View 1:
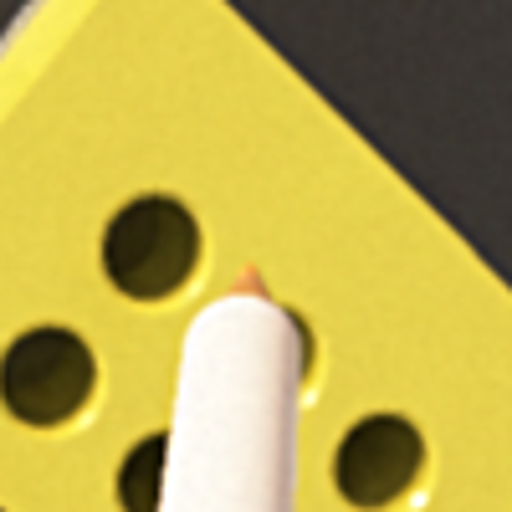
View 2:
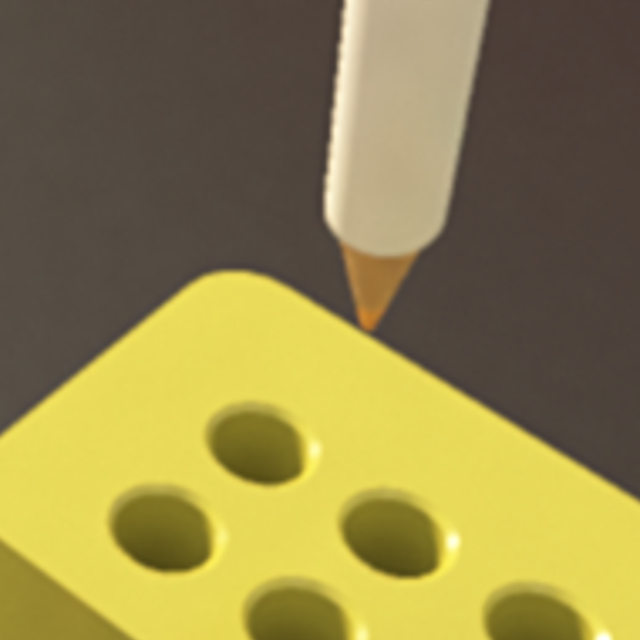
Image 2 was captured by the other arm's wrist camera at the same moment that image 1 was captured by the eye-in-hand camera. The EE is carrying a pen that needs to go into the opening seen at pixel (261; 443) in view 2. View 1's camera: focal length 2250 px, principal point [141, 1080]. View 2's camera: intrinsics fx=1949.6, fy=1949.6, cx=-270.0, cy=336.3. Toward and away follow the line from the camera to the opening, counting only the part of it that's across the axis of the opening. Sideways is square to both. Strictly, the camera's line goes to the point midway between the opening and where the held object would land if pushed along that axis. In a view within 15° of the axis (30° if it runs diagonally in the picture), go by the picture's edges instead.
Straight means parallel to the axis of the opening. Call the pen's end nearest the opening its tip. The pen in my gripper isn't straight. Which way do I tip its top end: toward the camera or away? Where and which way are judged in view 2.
Away from the camera.
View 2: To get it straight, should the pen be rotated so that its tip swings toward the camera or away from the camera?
Toward the camera
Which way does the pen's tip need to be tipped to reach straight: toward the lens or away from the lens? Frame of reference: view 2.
Toward the lens, by 18°.
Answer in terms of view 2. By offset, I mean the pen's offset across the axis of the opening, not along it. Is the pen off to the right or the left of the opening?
It's off to the right.
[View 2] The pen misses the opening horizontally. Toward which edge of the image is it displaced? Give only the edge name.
right
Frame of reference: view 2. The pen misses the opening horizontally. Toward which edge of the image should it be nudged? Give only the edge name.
left
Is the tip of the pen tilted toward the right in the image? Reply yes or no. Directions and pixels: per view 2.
yes
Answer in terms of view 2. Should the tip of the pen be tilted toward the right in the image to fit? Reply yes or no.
no
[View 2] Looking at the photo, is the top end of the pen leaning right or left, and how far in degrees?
Left, 6°
